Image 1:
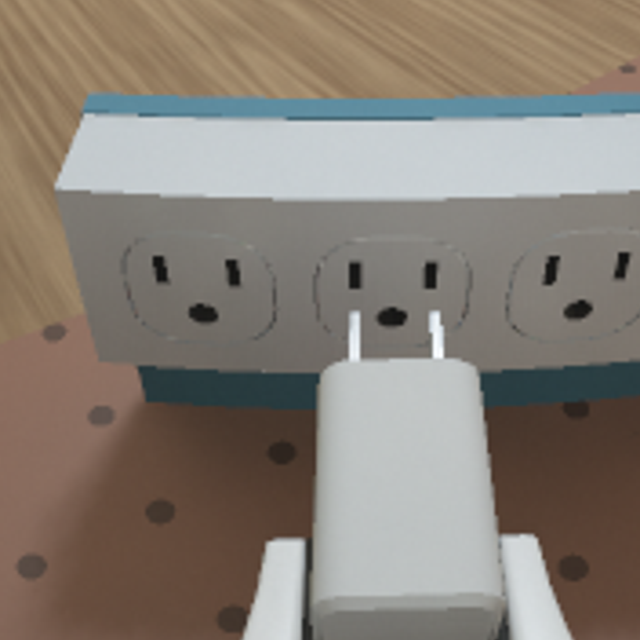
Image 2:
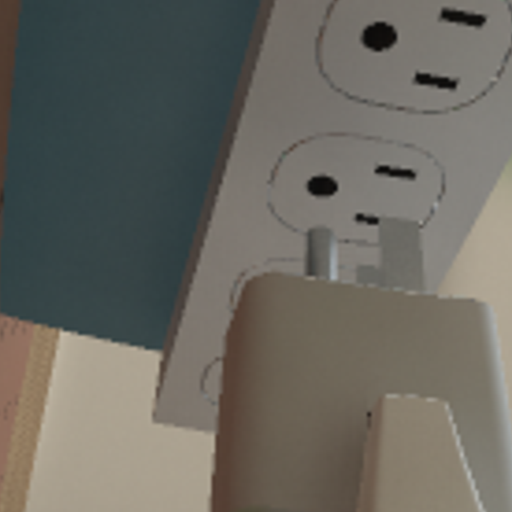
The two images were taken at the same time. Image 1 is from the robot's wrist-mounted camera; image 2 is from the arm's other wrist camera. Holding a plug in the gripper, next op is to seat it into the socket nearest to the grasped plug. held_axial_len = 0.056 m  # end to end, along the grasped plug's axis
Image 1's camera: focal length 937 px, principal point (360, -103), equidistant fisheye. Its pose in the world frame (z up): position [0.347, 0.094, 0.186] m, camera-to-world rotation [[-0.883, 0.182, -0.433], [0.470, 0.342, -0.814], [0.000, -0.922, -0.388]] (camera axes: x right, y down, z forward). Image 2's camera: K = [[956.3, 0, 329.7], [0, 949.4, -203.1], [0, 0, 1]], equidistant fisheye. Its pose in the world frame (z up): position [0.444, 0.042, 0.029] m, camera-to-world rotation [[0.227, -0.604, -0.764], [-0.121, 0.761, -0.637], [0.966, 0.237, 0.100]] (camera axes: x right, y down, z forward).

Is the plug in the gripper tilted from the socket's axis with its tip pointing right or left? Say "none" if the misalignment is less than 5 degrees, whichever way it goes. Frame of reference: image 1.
none
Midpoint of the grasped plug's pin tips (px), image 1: (393, 343)
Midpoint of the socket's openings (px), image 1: (392, 295)
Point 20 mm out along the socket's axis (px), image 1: (395, 385)
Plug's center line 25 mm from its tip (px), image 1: (398, 468)
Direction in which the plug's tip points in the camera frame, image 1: [0.00, -0.39, 0.92]
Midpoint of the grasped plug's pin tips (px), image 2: (356, 239)
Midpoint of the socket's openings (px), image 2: (355, 192)
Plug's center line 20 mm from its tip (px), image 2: (358, 338)
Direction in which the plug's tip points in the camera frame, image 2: [0.00, -0.39, 0.92]
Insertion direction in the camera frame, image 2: [0.00, -0.39, 0.92]
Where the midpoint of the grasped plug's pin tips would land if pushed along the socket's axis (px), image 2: (354, 191)
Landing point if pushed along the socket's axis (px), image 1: (392, 296)
